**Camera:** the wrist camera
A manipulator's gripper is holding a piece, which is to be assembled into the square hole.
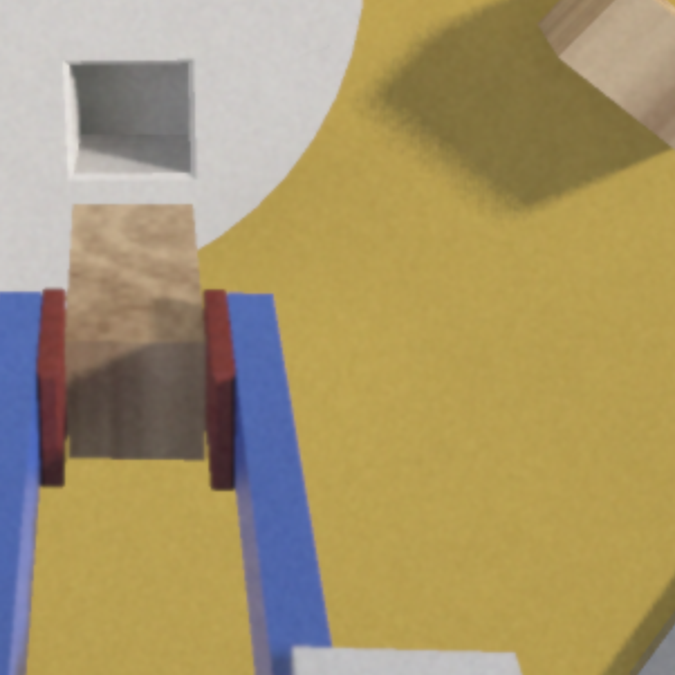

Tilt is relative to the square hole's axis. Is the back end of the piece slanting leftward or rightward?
It slants rightward.
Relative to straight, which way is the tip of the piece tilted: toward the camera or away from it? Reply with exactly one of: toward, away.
toward
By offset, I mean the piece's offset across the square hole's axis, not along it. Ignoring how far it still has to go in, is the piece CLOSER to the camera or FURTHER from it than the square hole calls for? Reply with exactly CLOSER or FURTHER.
FURTHER
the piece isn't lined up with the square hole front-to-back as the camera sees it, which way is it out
back, away from the camera
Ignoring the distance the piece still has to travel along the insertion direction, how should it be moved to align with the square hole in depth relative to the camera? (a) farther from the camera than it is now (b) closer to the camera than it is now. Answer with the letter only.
b
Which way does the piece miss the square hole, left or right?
right
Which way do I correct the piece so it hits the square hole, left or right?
left
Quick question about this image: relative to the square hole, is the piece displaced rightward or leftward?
It's displaced rightward.
